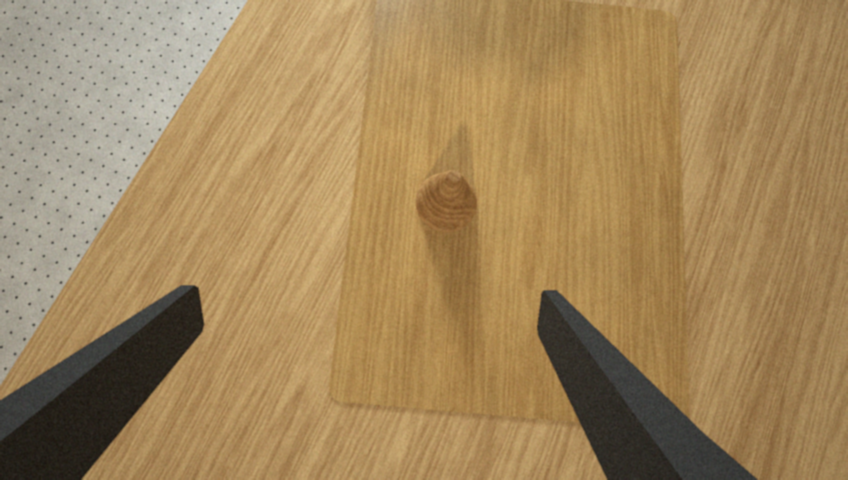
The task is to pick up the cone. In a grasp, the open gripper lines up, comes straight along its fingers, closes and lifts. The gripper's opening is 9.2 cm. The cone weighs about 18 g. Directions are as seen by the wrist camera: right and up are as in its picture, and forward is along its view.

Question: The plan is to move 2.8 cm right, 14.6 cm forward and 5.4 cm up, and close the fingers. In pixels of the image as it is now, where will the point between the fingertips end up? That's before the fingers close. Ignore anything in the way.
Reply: (446, 182)

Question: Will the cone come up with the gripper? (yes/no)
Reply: yes
